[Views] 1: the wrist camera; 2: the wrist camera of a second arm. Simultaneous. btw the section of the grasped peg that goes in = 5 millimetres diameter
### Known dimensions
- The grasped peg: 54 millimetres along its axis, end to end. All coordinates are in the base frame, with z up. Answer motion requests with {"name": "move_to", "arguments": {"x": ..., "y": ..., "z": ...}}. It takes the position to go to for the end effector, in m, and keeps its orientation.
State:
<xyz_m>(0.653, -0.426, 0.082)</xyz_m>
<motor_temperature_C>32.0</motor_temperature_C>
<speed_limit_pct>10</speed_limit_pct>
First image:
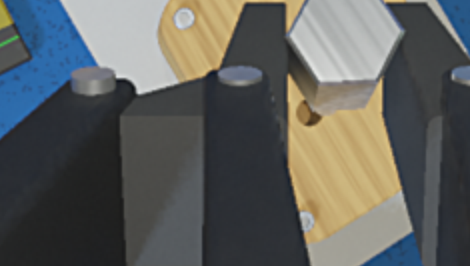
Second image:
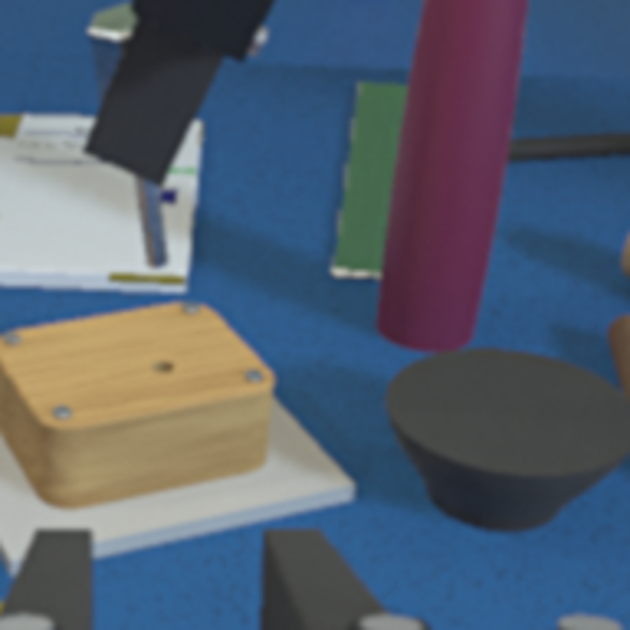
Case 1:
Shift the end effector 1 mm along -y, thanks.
{"name": "move_to", "arguments": {"x": 0.653, "y": -0.427, "z": 0.082}}
